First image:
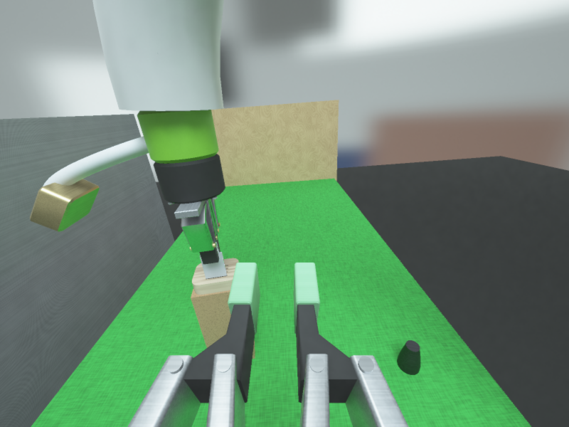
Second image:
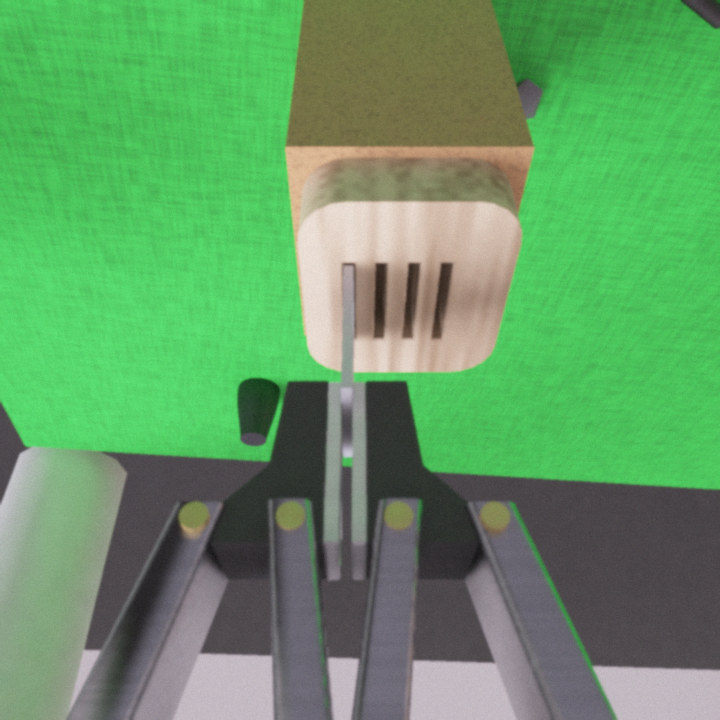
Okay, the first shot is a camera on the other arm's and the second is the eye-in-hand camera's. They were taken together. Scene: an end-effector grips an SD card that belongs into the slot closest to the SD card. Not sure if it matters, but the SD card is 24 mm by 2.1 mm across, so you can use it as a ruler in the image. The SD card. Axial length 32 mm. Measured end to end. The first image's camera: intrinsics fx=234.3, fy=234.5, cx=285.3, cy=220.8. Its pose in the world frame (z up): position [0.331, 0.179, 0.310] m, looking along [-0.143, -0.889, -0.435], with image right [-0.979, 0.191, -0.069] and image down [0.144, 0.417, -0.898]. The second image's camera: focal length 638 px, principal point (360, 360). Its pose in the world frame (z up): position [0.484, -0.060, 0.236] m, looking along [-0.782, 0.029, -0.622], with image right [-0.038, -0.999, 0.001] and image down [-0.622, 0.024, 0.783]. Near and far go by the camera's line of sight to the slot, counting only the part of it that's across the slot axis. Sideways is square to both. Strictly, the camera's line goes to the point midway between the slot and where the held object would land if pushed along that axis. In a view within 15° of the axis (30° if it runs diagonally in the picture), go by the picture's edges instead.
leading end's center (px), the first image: (216, 276)
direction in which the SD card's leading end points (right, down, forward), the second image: [0.00, -0.78, 0.62]
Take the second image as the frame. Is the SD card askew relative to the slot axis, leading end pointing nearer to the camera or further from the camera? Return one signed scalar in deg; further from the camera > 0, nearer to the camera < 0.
0
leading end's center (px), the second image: (349, 304)
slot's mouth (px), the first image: (216, 276)
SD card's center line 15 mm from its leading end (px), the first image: (213, 266)
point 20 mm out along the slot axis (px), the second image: (348, 375)
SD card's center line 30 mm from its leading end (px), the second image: (347, 417)
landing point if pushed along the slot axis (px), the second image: (349, 304)
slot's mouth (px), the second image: (349, 303)
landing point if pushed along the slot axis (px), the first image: (216, 276)
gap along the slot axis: 0.0002 m
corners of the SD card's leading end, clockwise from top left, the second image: (343, 264), (353, 264), (354, 339), (345, 339)
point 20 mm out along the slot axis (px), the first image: (213, 262)
